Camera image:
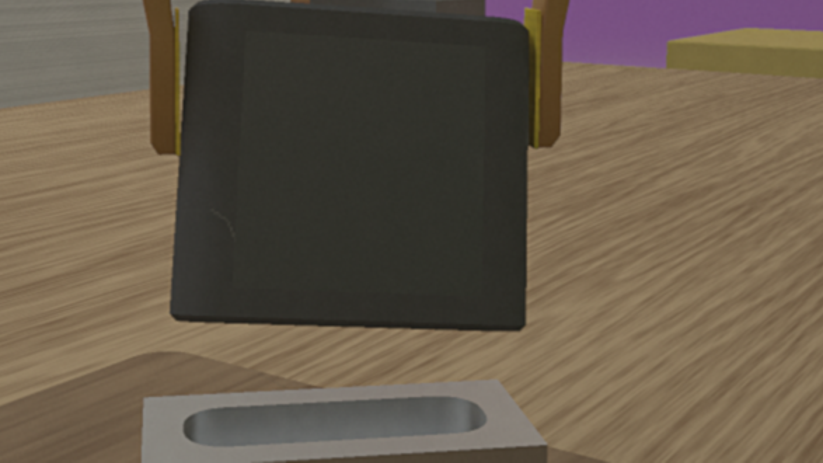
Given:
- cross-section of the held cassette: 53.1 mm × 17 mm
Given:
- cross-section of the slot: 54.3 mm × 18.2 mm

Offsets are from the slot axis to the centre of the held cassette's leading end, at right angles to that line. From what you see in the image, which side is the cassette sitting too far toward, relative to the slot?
The right
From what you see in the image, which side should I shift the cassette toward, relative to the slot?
The left
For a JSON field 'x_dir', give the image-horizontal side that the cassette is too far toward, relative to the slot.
right
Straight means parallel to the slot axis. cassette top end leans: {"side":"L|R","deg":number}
{"side":"R","deg":1.8}
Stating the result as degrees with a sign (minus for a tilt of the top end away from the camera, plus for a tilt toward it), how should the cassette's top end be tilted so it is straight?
+16.0°
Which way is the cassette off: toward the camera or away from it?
Toward the camera, 35 mm.
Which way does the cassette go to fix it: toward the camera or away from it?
Away from the camera, 35 mm.
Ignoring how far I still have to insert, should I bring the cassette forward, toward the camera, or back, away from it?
I should bring it back.
